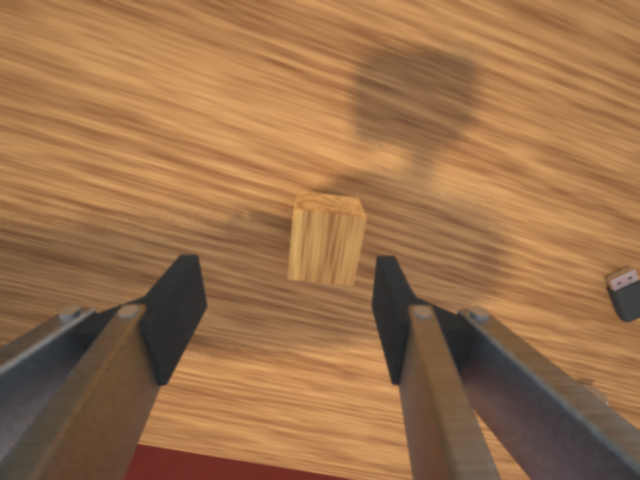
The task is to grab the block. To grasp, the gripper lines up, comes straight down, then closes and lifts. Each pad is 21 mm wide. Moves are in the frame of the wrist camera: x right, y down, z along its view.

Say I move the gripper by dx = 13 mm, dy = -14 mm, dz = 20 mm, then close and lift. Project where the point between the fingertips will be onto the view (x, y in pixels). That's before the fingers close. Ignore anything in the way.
(322, 245)

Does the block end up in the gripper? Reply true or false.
false

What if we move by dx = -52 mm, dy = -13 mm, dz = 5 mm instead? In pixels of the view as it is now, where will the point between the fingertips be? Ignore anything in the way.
(159, 247)
